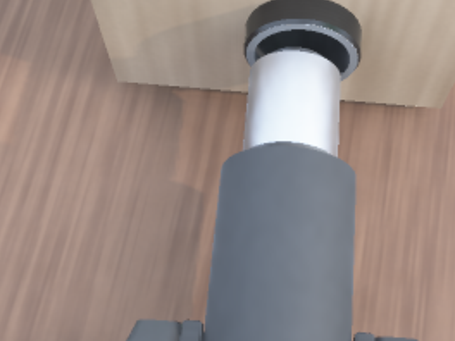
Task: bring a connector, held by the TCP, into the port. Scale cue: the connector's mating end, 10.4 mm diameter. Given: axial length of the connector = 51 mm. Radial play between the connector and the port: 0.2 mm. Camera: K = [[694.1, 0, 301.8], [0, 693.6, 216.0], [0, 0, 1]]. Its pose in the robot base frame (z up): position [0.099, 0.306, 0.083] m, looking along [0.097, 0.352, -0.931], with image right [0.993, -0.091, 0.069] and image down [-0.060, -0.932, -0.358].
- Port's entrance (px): x=302, y=58
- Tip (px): x=296, y=65
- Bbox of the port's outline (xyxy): [254, 29, 350, 84]
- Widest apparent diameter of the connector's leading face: 63 px
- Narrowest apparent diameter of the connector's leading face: 35 px
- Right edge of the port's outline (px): x=349, y=61
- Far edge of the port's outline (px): x=300, y=84
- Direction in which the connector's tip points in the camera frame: [0.05, -0.93, 0.36]
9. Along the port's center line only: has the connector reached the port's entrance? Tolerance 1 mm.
Yes
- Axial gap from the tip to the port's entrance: 0.1 mm
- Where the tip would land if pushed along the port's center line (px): x=296, y=64
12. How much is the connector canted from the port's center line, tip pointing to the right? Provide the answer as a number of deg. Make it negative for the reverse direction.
0
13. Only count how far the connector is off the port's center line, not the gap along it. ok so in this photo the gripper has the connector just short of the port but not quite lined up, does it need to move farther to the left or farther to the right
farther to the right
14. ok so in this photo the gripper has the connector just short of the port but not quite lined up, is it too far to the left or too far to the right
too far to the left
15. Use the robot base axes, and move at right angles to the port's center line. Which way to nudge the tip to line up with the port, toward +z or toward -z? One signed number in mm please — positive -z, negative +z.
-1.3
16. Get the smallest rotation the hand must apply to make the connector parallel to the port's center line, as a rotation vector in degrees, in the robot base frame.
[0, 0, 0]
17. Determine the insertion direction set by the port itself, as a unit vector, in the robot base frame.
[0.15, 0.99, 0.00]
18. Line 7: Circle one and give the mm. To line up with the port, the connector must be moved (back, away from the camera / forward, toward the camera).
Forward, toward the camera, 1.3 mm
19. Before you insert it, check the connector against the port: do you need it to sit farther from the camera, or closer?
Closer
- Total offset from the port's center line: 1.5 mm
